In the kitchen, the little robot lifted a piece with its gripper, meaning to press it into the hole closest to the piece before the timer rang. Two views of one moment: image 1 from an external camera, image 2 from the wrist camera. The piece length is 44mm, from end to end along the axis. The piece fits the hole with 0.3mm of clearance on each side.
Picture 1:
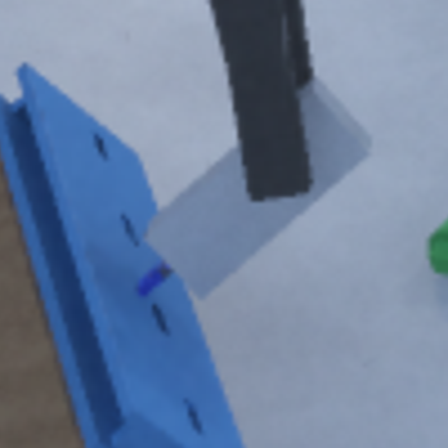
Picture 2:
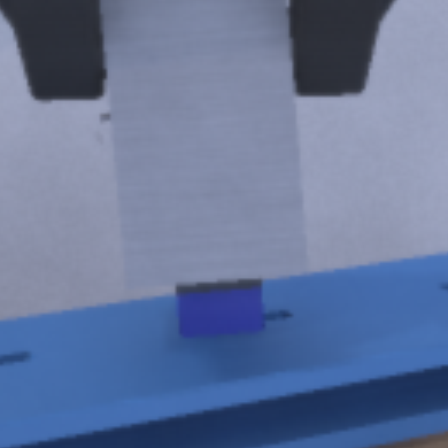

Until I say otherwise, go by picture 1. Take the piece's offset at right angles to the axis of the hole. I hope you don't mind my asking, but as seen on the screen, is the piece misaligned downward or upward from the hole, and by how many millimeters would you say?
Upward, 5.7 mm
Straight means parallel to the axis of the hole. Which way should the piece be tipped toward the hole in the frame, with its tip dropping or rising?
dropping
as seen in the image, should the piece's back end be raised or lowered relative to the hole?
it should be raised.
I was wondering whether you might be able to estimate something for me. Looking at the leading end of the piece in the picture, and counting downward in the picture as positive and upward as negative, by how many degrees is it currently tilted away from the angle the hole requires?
-3°
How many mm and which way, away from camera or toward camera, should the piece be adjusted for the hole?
2.9 mm toward the camera.
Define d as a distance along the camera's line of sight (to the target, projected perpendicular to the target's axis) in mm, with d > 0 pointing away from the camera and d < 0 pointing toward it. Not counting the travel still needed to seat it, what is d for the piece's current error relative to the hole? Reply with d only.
2.9
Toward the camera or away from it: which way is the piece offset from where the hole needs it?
Away
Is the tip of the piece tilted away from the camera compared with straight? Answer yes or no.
no
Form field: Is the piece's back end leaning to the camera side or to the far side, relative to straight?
The back end leans 4° to the far side.
